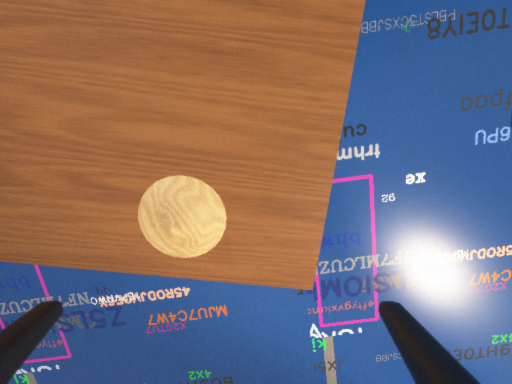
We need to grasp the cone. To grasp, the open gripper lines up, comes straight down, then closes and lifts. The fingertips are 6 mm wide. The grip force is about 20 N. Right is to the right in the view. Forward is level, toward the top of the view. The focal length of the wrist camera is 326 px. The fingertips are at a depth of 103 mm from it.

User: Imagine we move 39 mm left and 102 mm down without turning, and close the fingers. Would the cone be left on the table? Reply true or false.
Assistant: true

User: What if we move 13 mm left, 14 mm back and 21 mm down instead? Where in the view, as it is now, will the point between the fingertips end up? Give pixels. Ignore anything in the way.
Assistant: (194, 304)
